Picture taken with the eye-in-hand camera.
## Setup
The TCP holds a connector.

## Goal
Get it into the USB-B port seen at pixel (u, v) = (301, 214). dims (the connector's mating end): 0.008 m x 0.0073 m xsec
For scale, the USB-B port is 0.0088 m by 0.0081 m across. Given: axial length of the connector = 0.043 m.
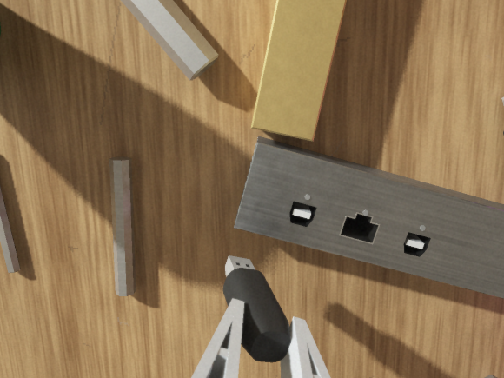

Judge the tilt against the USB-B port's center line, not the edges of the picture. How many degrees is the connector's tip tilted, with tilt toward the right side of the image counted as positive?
-16°
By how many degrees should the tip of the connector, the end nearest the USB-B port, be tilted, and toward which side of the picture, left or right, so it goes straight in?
16° to the right
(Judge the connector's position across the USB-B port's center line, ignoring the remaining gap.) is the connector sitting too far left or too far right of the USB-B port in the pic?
too far left
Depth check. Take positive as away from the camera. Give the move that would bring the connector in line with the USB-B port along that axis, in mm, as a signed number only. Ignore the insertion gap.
-16
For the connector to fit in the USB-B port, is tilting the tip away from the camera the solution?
Yes
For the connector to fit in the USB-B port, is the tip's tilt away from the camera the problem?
No
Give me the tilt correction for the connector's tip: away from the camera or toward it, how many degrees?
Away from the camera, 5°
